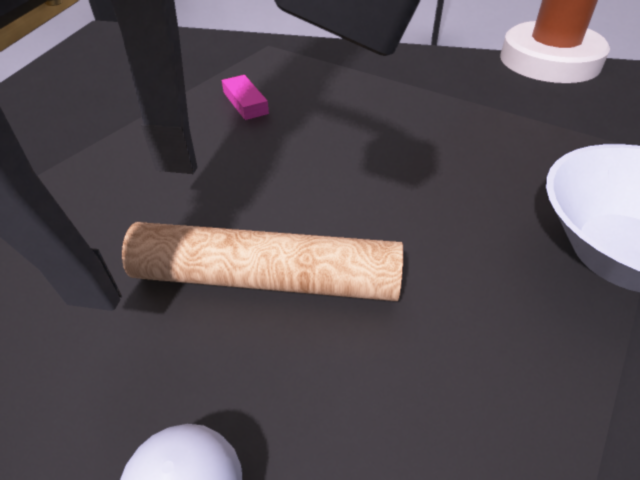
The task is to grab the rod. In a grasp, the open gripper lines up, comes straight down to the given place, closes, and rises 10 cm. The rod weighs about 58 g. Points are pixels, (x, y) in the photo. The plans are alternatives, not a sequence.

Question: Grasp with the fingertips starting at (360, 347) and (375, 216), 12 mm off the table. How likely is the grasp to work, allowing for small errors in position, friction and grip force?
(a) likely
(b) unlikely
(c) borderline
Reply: a

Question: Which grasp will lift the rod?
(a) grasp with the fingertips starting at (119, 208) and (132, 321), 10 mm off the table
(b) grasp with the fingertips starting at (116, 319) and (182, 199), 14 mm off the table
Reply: (b)

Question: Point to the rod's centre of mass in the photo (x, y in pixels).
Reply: (264, 260)

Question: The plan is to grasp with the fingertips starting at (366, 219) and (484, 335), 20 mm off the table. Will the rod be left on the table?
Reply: Yes

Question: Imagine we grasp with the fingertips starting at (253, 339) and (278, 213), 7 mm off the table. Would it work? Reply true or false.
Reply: true

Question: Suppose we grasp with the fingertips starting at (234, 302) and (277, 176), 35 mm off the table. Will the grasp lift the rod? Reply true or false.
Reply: false

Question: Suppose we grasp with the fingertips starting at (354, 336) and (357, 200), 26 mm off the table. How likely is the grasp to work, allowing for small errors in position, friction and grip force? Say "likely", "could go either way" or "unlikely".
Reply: unlikely

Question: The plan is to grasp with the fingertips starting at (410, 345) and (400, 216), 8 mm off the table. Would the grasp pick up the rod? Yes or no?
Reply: Yes

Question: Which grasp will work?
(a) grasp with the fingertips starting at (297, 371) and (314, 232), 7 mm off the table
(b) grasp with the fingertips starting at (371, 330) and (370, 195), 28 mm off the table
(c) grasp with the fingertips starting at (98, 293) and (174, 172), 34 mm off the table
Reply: (a)
